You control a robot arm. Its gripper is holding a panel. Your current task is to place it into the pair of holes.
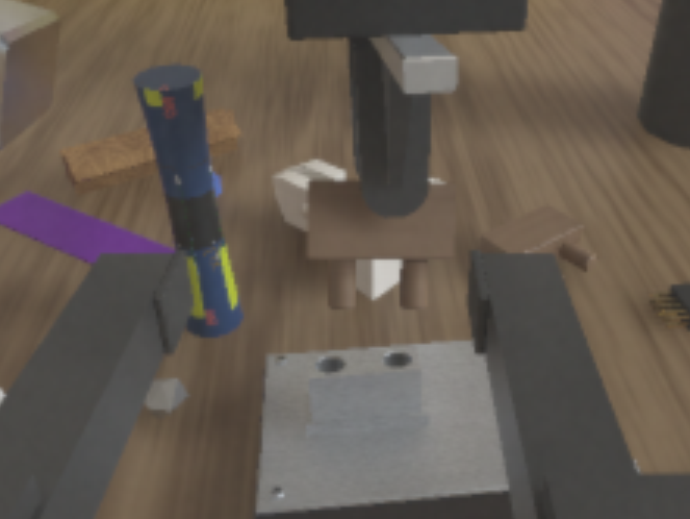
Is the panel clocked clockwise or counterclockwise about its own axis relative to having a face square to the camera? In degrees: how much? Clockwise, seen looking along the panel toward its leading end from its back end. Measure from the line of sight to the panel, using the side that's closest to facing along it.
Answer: Counterclockwise, 6 degrees
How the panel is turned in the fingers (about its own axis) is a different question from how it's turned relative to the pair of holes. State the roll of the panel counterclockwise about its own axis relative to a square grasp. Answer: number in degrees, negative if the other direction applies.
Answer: -1
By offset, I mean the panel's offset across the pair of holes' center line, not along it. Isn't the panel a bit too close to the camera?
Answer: Yes
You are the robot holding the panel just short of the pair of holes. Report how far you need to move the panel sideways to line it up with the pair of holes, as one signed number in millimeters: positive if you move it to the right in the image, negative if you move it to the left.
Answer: -5 mm
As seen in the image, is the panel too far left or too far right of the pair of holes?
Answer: Too far right
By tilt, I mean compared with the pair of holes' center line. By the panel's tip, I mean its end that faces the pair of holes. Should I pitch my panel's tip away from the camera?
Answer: Yes.
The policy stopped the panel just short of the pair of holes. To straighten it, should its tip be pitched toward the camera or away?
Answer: Its tip should be pitched away from the camera.
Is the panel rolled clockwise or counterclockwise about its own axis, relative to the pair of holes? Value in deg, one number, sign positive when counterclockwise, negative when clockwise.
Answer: 1
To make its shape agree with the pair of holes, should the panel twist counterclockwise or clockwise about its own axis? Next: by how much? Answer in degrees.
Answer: Clockwise, 1 degree
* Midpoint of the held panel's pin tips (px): (377, 308)
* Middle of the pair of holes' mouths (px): (363, 361)
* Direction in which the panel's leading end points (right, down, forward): [-0.02, 0.99, 0.13]
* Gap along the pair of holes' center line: 21 mm
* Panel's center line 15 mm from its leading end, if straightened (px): (376, 259)
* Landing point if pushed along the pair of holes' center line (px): (379, 372)
